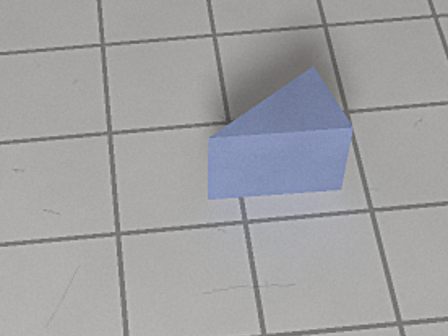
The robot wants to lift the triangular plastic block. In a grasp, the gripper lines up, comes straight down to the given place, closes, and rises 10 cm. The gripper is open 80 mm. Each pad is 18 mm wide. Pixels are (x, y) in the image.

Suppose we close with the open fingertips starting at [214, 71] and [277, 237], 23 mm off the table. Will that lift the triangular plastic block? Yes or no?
Yes
